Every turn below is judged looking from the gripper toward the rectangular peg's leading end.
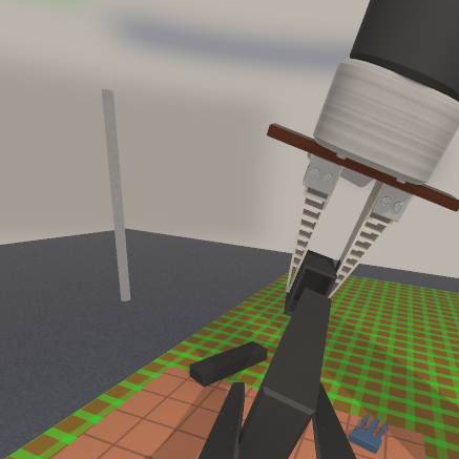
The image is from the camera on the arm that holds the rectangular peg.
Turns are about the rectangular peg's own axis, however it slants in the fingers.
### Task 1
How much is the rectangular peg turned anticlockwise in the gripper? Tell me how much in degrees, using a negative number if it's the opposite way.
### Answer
-23

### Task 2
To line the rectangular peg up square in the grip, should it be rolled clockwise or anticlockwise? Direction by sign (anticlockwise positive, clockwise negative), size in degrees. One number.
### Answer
23
